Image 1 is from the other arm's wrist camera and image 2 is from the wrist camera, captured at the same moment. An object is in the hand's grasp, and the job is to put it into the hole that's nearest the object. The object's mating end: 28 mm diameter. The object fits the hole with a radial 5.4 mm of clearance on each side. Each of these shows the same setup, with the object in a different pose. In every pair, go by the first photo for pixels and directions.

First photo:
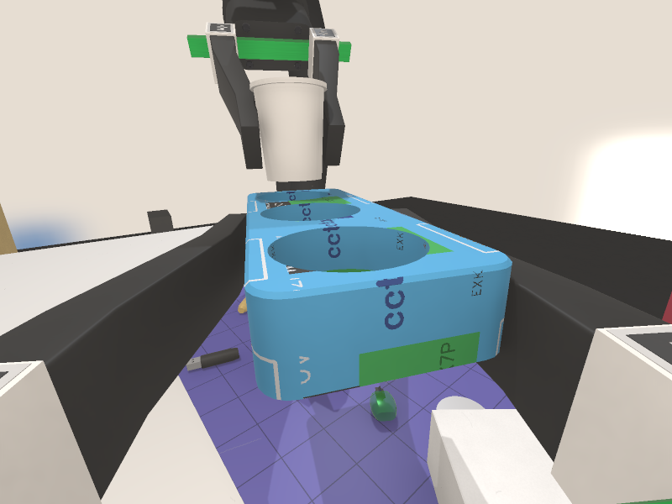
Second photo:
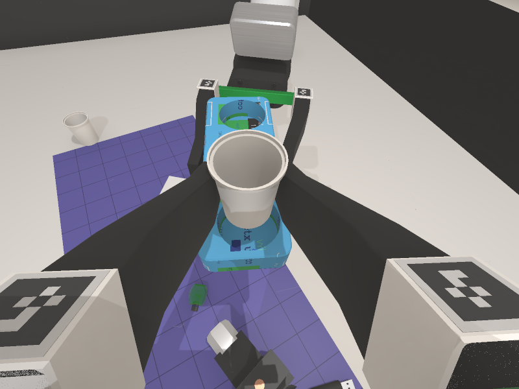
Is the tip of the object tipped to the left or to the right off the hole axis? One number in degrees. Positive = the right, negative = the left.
0

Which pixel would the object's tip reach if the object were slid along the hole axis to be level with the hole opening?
x=295, y=196

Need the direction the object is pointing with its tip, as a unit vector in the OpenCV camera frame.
[0.03, 0.95, 0.30]

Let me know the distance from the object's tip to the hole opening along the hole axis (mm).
8.8 mm

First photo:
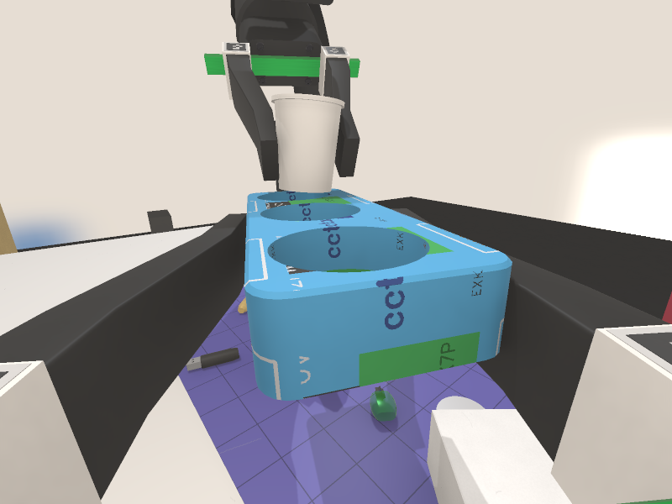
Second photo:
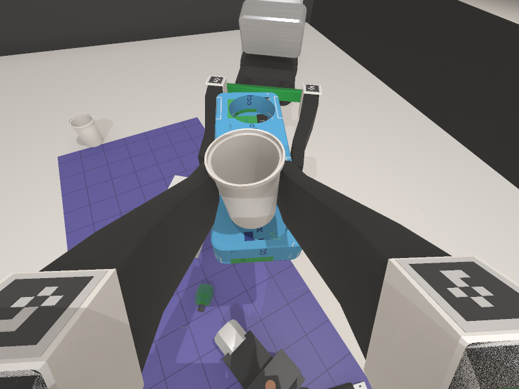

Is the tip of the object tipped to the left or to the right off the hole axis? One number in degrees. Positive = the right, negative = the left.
-5

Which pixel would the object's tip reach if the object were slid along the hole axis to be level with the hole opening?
x=305, y=194

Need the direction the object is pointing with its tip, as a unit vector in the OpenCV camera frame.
[-0.06, 0.95, 0.30]

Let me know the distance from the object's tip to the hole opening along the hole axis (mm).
2.9 mm

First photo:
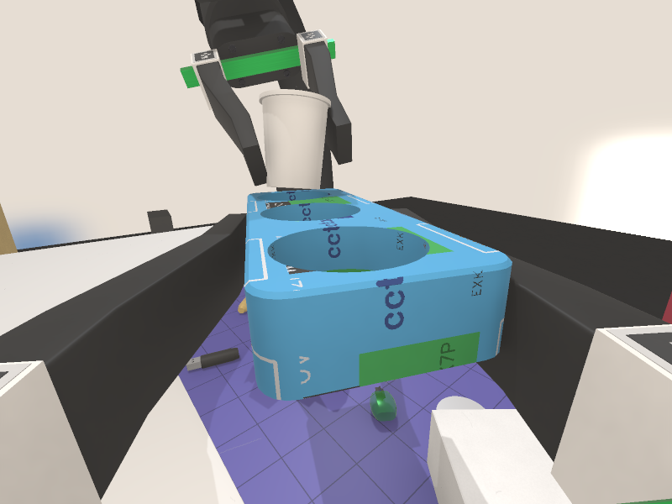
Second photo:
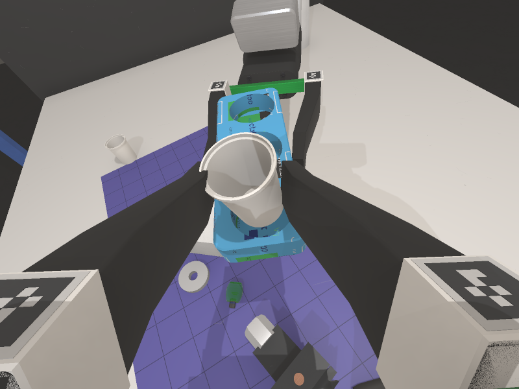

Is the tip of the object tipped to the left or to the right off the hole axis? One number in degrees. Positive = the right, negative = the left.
-5

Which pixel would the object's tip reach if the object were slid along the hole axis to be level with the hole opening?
x=294, y=195

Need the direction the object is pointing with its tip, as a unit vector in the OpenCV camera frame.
[-0.05, 0.98, 0.18]

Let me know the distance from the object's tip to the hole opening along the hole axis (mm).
3.8 mm
